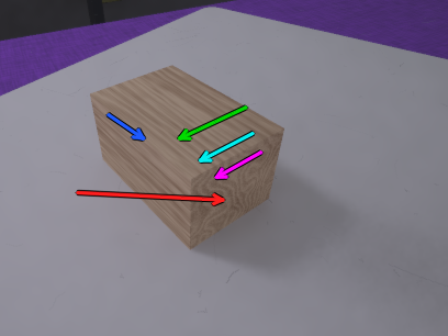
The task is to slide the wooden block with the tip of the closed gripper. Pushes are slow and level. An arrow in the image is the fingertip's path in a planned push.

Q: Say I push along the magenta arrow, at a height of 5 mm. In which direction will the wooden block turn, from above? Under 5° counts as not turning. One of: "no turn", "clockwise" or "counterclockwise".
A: clockwise

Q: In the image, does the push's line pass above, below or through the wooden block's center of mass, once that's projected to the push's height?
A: Below it

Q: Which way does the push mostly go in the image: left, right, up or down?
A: left

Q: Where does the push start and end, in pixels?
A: From (260, 152) to (216, 177)
